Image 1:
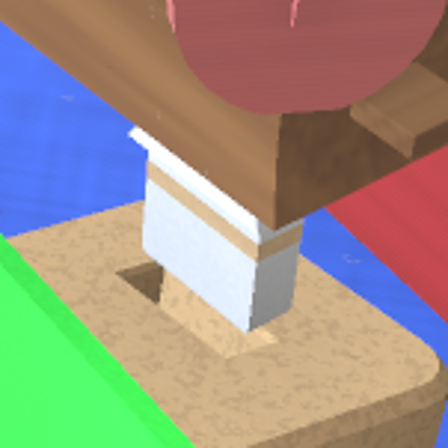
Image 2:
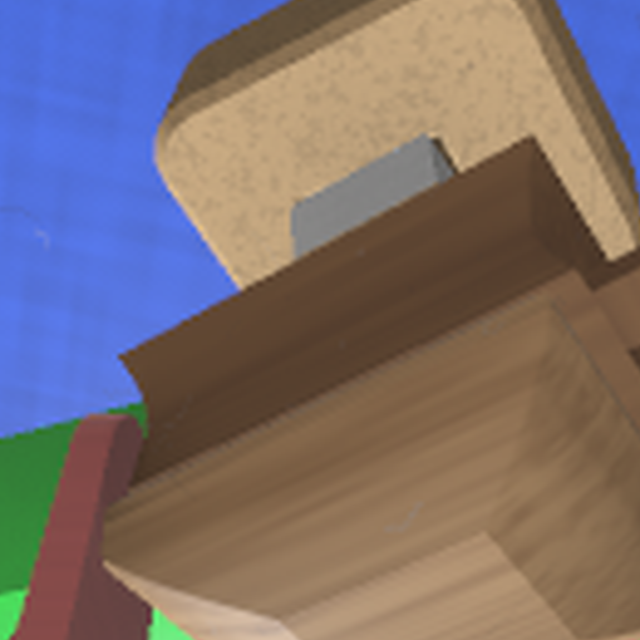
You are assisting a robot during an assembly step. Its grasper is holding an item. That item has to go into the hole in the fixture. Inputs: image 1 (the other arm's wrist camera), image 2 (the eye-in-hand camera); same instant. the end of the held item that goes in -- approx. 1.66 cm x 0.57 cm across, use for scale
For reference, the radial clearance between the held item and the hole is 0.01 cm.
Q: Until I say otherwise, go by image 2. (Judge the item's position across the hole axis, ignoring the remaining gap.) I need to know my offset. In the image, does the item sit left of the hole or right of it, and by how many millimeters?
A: Left of it, 1 mm
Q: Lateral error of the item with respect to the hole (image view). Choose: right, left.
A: Left
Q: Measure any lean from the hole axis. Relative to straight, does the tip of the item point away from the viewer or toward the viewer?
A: toward
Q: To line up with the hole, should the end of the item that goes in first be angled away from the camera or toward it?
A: away
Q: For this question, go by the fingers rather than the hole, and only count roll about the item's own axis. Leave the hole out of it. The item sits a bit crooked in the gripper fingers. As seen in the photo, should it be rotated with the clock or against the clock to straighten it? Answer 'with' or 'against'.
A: with
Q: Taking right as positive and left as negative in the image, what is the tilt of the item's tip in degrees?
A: -9°
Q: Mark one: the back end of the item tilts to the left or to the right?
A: right
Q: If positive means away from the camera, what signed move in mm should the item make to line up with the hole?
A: +2 mm
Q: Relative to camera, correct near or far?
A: Far
